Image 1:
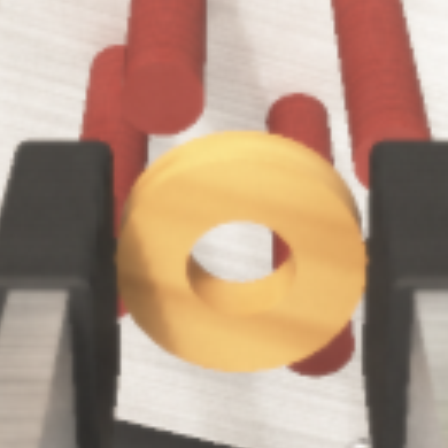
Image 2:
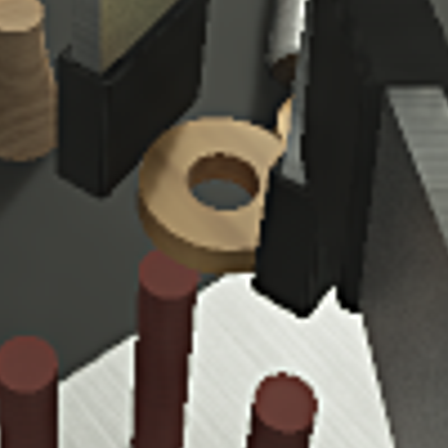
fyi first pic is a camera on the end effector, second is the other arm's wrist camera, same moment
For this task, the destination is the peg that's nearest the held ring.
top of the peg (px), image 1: [162, 99]
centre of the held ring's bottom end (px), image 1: [241, 236]
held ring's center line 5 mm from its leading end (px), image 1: [241, 265]
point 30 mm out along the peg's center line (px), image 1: [152, 263]
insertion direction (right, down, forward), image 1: [-0.01, -0.49, 0.87]
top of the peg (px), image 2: [168, 272]
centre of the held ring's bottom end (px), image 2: [219, 208]
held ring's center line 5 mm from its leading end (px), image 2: [222, 184]
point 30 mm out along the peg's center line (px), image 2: [177, 147]
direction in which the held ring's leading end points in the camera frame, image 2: [-0.01, 0.76, 0.64]
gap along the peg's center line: 24.1 mm
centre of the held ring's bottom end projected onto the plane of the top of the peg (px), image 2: [209, 305]
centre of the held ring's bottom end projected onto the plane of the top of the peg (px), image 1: [238, 109]

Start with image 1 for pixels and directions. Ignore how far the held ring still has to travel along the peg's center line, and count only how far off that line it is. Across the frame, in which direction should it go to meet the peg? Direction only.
left

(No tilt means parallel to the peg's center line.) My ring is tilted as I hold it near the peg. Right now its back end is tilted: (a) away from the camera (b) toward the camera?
b

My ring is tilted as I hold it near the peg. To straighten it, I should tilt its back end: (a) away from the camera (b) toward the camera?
a

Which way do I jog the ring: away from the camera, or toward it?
toward

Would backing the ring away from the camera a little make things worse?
Yes

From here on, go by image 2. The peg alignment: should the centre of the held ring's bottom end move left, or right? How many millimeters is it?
left, 6.5 mm

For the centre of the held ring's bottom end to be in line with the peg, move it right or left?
left
